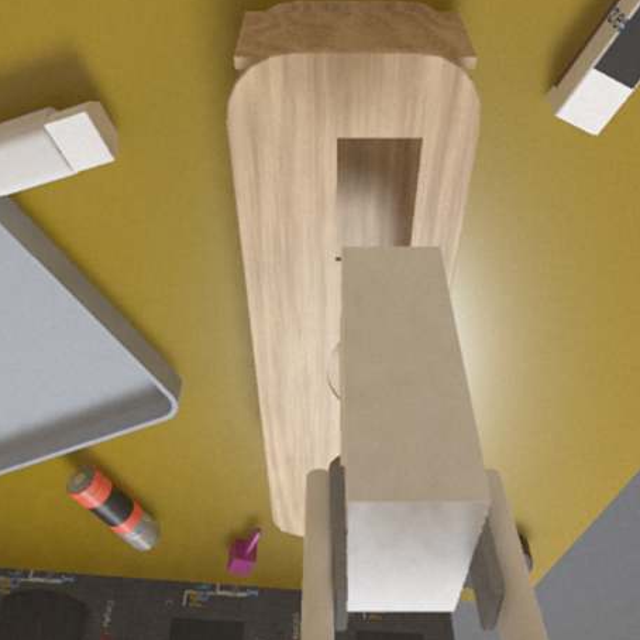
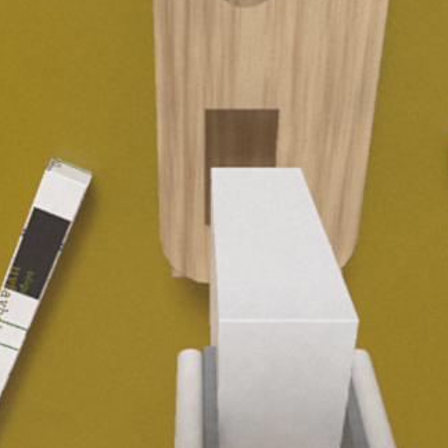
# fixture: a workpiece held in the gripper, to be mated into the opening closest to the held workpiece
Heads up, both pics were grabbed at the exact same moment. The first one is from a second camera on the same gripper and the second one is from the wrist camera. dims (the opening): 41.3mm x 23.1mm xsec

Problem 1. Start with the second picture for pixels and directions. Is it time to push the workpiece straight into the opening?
Yes. It's lined up and straight, so guide it straight in.
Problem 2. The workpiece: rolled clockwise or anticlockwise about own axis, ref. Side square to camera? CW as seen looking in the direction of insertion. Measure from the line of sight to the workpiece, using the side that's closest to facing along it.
clockwise
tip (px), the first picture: (384, 313)
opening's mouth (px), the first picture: (375, 204)
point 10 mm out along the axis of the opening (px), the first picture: (377, 224)
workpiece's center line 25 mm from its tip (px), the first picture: (392, 392)
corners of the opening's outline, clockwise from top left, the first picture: (337, 137), (422, 137), (408, 261), (335, 261)
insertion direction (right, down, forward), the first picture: [0.00, -0.72, 0.70]
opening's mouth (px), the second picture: (240, 171)
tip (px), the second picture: (252, 240)
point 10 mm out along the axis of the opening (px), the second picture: (242, 183)
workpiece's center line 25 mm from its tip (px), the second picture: (261, 293)
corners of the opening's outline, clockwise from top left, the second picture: (204, 108), (279, 108), (272, 228), (204, 228)
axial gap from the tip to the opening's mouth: 47.2 mm
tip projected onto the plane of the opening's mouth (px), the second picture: (241, 171)
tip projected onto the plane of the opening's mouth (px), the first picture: (374, 204)
